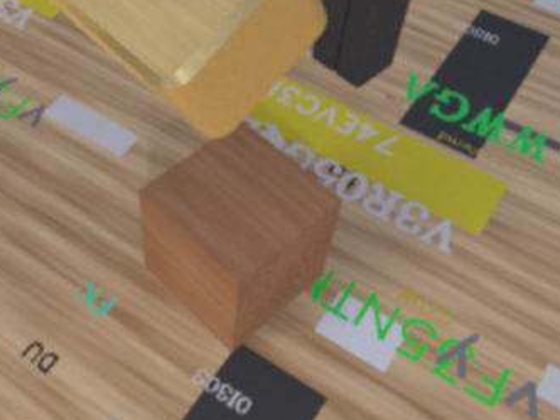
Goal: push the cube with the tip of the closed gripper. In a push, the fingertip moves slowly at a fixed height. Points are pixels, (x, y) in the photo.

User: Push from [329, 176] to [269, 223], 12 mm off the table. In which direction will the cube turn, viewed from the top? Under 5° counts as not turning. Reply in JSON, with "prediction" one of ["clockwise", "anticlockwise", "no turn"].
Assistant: {"prediction": "no turn"}
